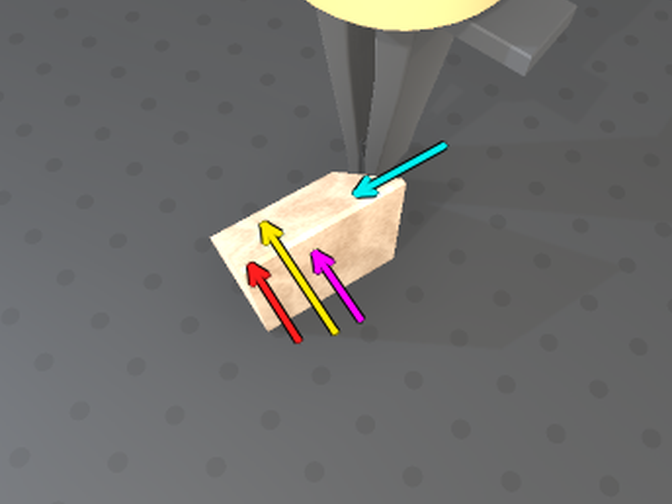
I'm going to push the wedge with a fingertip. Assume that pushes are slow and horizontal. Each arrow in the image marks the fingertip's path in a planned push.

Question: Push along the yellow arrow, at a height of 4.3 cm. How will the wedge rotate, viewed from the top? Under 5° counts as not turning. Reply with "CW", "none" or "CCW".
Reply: CW
